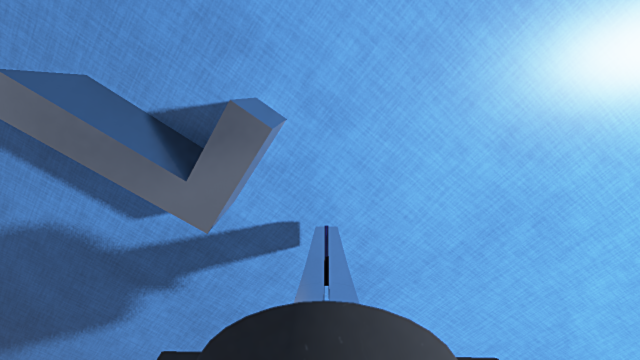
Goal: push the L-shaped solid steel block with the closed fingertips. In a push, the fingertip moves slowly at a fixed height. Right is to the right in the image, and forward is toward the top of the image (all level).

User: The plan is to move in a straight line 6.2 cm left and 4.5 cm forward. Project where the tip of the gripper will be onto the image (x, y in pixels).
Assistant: (204, 162)

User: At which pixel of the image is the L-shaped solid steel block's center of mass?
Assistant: (173, 149)

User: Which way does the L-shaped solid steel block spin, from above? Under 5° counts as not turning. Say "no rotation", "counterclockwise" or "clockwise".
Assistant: no rotation

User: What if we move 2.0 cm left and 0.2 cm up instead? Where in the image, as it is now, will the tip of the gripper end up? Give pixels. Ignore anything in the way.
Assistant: (290, 239)

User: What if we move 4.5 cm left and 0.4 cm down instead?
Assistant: (250, 233)

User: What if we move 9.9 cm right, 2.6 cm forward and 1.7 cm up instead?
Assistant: (544, 215)
